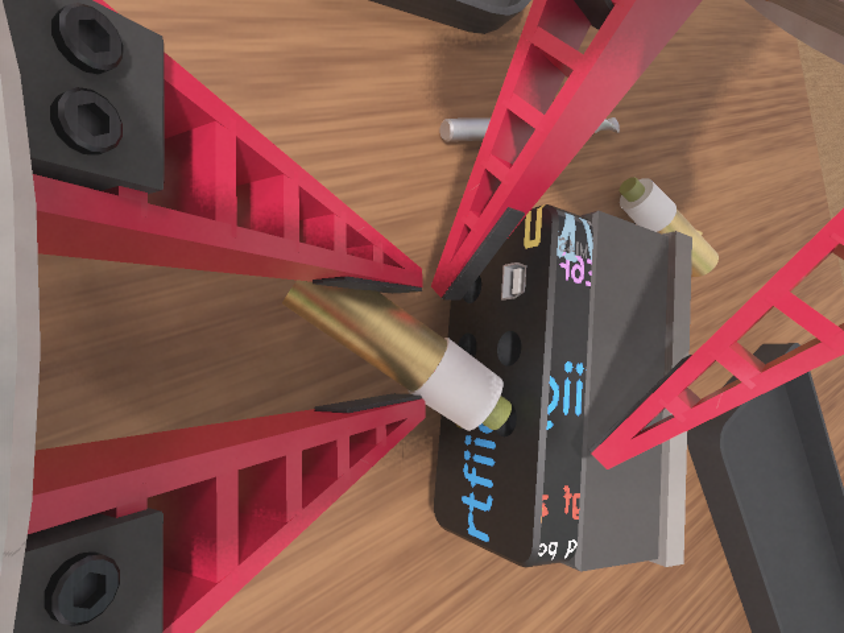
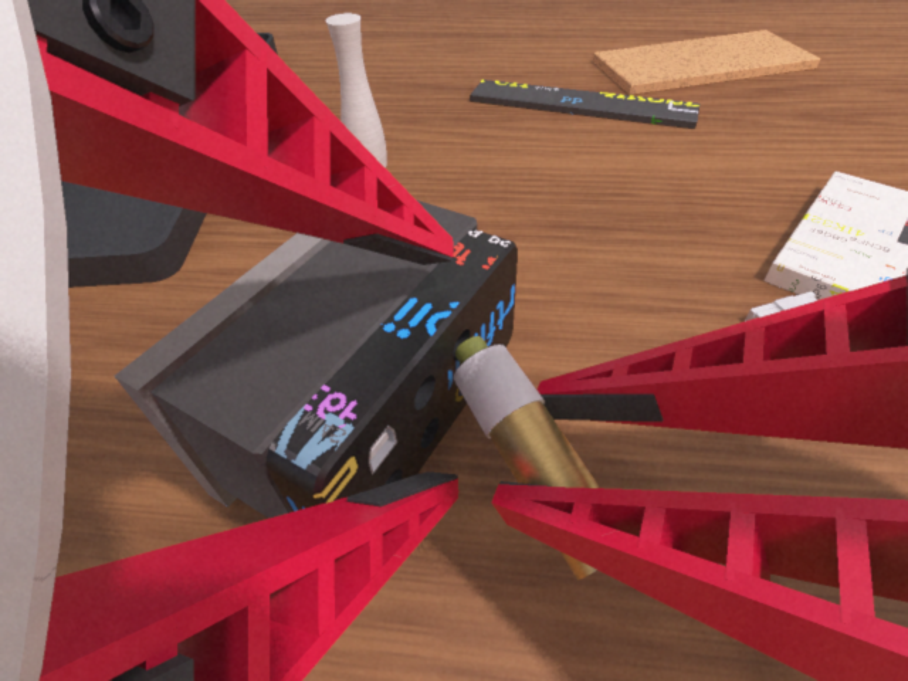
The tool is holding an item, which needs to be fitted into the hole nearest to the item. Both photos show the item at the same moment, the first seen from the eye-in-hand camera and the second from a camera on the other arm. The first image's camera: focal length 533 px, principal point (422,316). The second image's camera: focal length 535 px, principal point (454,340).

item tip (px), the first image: (501,416)
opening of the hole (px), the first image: (504,418)
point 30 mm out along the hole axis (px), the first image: (398,412)
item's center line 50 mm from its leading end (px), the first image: (327,295)
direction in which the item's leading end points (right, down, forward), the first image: [0.80, 0.57, 0.17]
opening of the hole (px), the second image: (461,345)
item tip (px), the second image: (468,346)
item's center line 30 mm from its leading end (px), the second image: (535,449)
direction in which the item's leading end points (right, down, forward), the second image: [-0.49, -0.77, 0.40]
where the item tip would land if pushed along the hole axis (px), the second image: (460,342)
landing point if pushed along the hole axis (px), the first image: (508,416)
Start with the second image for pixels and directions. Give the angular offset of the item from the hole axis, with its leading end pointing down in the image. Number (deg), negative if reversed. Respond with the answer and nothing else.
-32
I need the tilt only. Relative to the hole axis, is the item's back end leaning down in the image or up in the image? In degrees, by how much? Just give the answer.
down, 32°
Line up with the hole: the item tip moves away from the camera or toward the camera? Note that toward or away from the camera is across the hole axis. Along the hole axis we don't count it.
away
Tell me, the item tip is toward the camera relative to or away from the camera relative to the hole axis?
toward
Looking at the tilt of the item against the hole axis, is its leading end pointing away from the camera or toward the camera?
away
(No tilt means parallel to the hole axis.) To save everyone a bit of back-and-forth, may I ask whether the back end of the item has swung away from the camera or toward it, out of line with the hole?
Toward
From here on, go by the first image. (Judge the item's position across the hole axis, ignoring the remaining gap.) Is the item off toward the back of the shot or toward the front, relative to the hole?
Toward the front
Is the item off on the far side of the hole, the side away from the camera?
No
